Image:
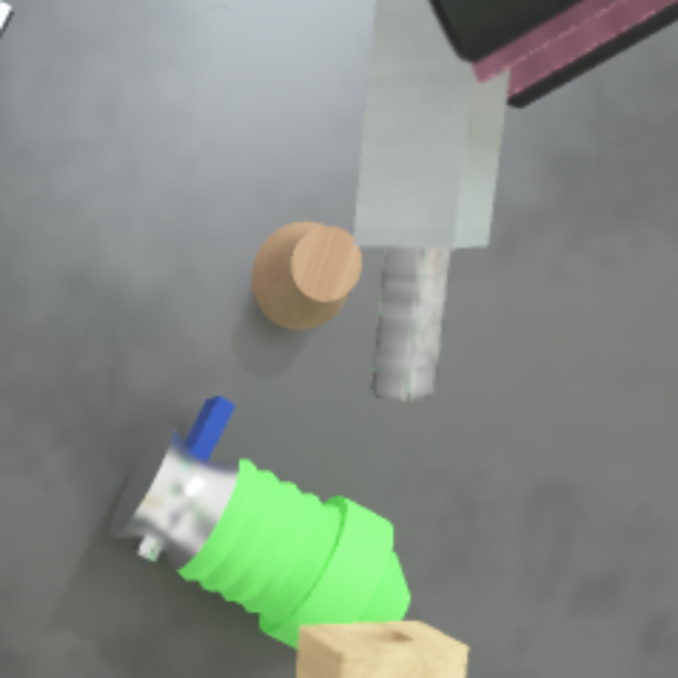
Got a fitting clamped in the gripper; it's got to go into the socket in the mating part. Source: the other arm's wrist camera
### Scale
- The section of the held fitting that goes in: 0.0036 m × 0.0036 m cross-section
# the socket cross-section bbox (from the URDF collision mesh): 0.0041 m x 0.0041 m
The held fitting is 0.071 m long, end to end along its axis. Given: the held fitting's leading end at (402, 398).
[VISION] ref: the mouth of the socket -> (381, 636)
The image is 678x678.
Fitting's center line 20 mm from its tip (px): (435, 98)
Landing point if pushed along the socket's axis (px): (380, 636)
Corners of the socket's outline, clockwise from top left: (346, 632), (396, 629), (416, 641), (365, 643)
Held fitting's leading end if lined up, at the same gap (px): (402, 398)
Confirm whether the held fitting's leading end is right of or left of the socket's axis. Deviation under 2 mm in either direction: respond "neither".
neither
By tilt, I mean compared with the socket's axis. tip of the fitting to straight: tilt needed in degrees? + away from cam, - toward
-3.8°
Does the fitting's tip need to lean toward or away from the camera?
It needs to lean toward the camera.
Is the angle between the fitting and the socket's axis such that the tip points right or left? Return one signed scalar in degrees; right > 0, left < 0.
-1.1
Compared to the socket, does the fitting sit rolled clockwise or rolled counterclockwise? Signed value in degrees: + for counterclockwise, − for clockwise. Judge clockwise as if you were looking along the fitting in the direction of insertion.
31.7
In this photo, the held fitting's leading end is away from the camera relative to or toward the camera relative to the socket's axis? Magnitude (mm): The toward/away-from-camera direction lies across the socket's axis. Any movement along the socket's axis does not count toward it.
0 mm
